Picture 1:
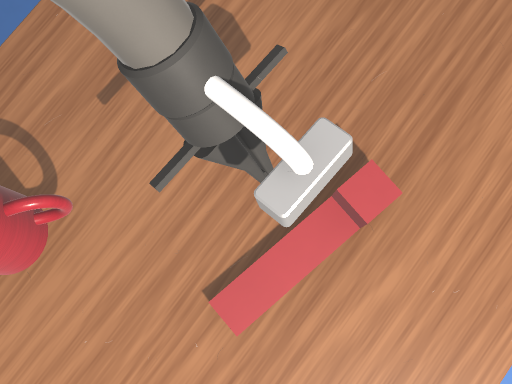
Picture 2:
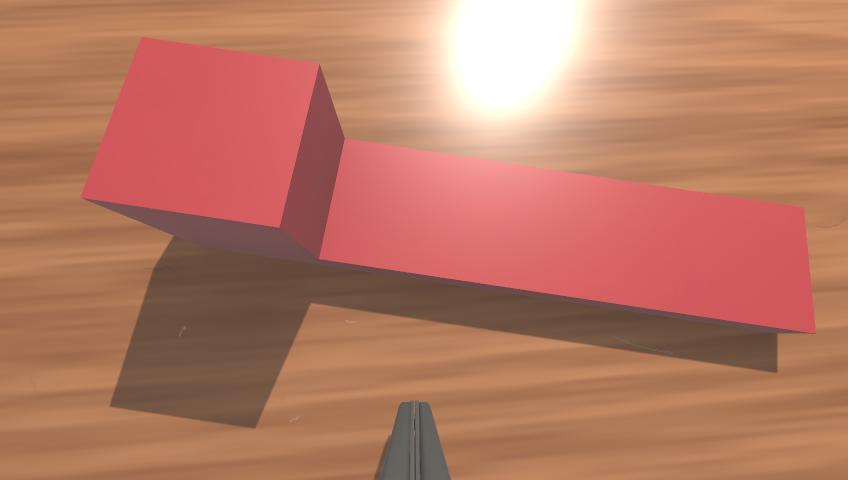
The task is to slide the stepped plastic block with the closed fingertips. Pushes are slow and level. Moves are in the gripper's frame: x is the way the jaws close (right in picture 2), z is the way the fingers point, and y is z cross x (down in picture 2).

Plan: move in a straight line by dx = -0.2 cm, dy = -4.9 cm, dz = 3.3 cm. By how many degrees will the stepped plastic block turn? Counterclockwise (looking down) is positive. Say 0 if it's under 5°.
0
